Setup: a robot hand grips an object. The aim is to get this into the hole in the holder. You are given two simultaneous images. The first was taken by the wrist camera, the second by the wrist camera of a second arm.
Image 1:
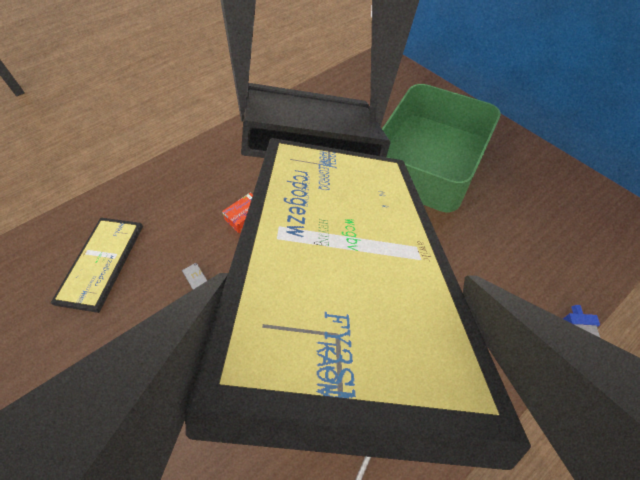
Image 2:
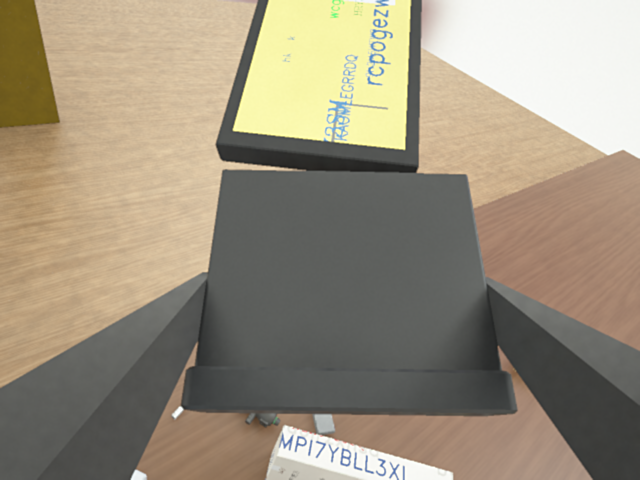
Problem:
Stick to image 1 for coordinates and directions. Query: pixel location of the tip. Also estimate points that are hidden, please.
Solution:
(336, 158)

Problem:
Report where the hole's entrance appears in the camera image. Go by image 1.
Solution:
(316, 147)

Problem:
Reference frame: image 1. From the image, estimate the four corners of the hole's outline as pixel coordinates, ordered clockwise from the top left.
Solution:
(250, 128), (382, 146), (377, 165), (248, 149)

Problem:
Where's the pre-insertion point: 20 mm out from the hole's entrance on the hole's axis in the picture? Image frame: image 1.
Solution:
(321, 167)

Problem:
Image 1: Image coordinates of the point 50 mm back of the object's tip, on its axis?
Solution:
(341, 220)

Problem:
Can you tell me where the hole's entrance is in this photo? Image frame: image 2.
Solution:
(343, 188)

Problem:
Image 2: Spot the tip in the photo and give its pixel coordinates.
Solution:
(315, 163)

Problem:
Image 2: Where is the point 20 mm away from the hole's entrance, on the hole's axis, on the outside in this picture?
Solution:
(342, 129)

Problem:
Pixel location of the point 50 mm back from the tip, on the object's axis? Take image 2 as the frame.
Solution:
(334, 41)

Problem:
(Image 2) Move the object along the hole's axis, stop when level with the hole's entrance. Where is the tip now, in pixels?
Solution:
(315, 188)

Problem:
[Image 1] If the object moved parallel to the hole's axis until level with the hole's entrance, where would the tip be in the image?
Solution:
(333, 151)

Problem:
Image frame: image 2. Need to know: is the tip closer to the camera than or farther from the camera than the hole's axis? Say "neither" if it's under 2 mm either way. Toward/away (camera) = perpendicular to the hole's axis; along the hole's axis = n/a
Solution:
neither

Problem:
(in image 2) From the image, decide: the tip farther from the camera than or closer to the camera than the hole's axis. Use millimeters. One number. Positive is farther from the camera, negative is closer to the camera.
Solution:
0.1

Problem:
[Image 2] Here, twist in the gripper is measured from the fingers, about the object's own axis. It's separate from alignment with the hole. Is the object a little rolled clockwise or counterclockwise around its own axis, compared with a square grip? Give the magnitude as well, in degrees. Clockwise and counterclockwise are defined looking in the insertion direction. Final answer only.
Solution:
Clockwise, 9 degrees

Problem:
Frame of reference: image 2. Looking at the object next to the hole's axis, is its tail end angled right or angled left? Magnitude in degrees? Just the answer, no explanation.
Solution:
Right, 6 degrees

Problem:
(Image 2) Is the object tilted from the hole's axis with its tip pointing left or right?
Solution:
Left
